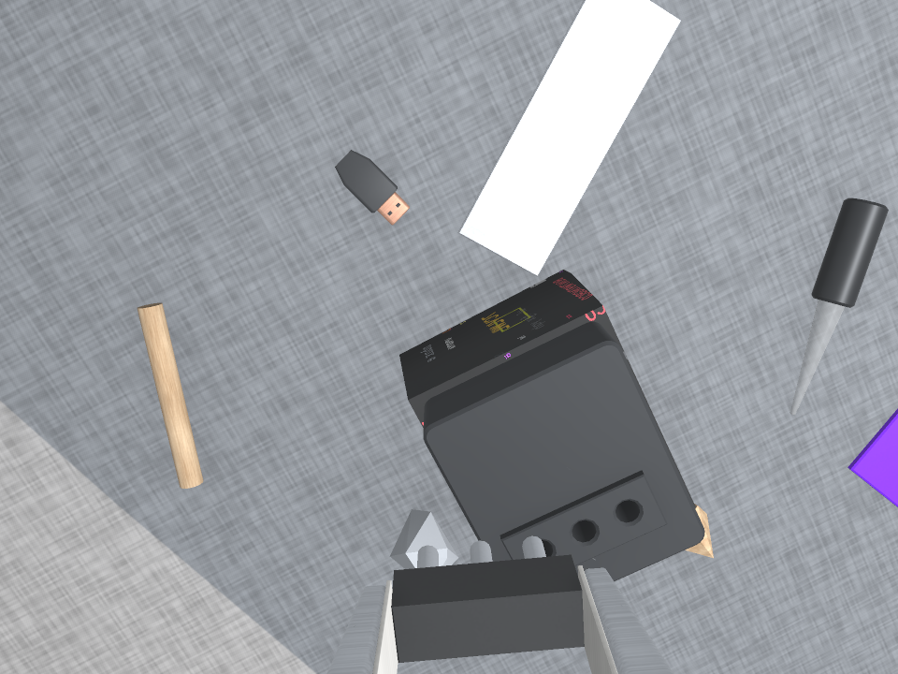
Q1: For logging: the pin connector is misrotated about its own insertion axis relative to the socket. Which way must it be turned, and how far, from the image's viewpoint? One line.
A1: counterclockwise 21.7 degrees
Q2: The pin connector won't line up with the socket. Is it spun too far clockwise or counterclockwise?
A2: It's spun 21.7° too far clockwise.
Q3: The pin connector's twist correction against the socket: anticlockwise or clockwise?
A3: The twist correction is anticlockwise.
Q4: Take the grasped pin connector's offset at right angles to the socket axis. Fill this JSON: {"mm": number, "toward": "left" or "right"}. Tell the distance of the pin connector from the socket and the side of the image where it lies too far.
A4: {"mm": 25, "toward": "left"}
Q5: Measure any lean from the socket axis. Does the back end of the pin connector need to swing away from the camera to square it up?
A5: No
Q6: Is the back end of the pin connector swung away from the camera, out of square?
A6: Yes
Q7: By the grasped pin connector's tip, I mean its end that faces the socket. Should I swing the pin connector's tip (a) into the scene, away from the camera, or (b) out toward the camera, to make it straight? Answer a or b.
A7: a
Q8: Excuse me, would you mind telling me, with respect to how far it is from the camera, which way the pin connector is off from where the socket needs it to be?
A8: Too near the camera
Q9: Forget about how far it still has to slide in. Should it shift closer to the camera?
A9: No
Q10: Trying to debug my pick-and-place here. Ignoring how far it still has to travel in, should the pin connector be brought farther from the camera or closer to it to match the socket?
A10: Farther
